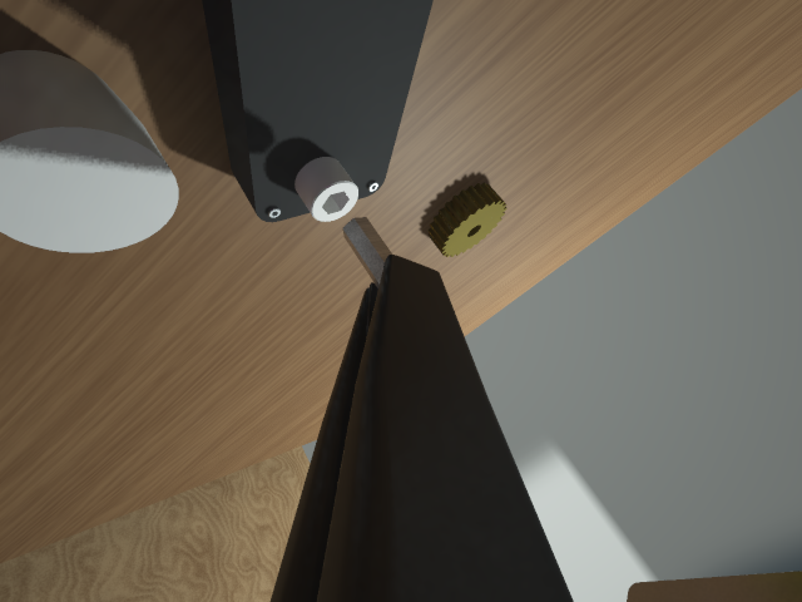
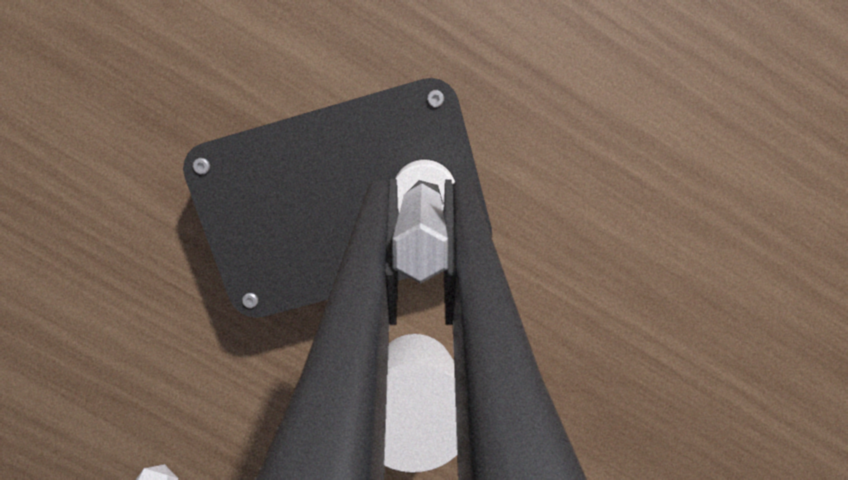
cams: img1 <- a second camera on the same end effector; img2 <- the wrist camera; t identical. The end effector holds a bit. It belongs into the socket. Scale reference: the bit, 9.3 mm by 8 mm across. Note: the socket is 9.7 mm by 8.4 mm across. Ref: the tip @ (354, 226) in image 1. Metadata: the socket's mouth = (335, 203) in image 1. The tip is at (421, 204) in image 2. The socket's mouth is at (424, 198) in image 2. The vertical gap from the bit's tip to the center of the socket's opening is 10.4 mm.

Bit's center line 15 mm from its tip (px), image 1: (379, 263)
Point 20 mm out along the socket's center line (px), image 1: (368, 250)
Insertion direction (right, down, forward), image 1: [-0.53, -0.78, 0.32]
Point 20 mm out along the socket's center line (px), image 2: (424, 213)
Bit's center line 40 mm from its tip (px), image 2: (420, 247)
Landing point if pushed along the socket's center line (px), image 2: (422, 197)
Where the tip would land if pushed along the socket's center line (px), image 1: (337, 201)
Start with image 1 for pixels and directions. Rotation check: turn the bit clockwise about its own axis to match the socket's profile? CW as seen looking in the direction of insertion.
No
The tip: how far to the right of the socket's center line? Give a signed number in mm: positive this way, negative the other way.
+1
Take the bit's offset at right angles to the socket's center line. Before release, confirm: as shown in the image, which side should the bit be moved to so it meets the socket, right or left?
Left
